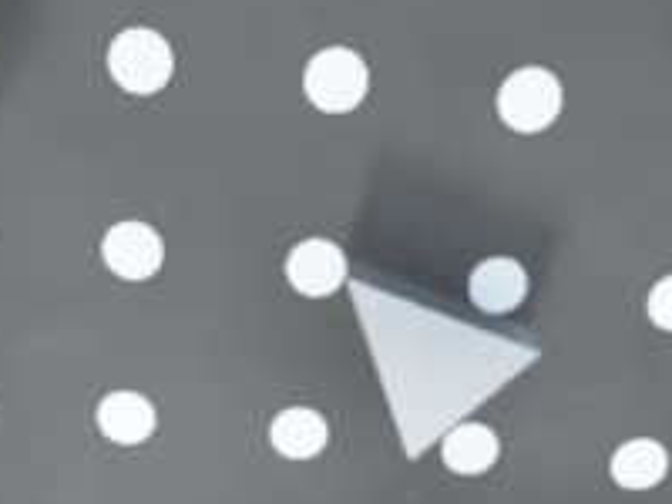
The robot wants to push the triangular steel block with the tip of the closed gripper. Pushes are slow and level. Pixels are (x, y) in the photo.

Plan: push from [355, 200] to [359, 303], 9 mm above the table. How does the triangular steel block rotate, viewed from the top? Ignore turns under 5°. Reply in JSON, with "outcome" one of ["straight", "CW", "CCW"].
{"outcome": "CCW"}
